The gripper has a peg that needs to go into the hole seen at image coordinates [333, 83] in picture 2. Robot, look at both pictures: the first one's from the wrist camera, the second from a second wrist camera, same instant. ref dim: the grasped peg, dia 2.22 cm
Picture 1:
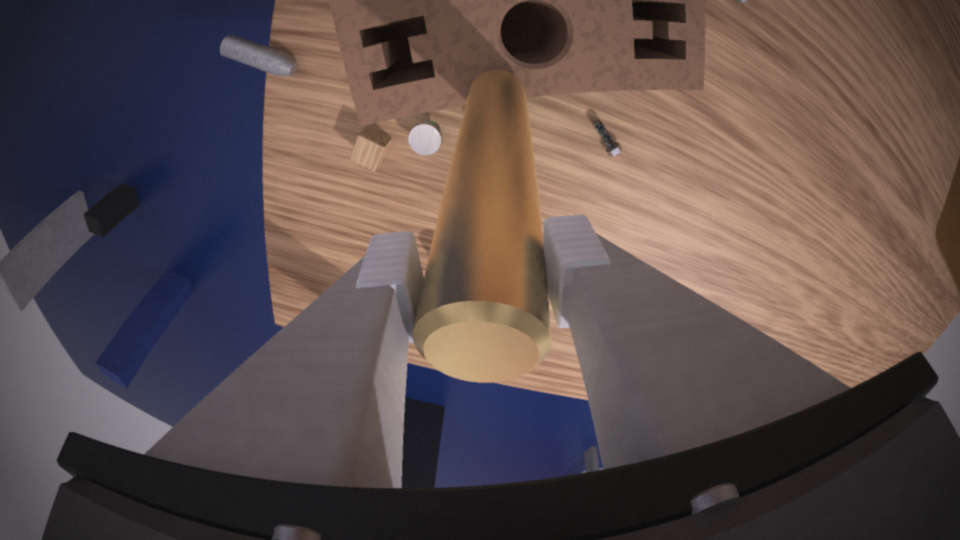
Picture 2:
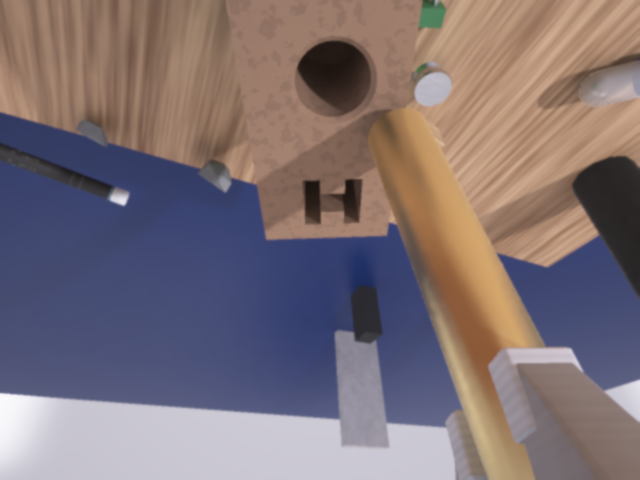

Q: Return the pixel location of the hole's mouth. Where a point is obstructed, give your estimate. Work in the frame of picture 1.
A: (535, 32)
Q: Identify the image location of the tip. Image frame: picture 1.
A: (497, 94)
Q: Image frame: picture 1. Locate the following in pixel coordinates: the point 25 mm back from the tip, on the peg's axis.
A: (496, 118)
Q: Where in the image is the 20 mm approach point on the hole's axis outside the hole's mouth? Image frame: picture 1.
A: (546, 34)
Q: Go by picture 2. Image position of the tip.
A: (395, 131)
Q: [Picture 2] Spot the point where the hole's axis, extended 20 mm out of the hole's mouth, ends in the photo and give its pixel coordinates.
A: (336, 111)
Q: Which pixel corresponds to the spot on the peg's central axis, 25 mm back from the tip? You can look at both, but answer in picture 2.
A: (415, 177)
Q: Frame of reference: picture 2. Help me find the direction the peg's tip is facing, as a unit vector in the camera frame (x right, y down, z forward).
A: [-0.15, -0.79, 0.60]
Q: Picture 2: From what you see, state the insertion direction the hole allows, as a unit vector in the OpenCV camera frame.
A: [-0.03, -0.72, 0.70]
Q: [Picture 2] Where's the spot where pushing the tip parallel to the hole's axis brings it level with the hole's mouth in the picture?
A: (394, 128)
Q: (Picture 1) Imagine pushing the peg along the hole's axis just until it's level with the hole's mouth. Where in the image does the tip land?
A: (497, 93)
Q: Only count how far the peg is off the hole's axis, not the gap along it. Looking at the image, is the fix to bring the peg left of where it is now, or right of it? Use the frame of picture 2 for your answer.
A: The fix is to bring it left.
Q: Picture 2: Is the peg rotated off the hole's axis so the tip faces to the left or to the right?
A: left
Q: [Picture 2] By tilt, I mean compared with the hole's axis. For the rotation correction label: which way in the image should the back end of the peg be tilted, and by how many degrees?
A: Left, 5°
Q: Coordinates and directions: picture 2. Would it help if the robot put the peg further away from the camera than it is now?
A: No
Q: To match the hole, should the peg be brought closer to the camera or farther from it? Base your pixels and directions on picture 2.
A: Closer
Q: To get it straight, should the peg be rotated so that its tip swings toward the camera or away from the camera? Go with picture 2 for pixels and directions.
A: Away from the camera
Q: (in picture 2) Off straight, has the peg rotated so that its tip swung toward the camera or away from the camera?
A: Toward the camera
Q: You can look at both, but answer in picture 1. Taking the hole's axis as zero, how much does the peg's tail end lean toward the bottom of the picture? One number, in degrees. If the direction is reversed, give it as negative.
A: 8
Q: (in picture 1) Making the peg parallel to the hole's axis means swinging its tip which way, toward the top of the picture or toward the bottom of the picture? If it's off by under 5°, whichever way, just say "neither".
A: down
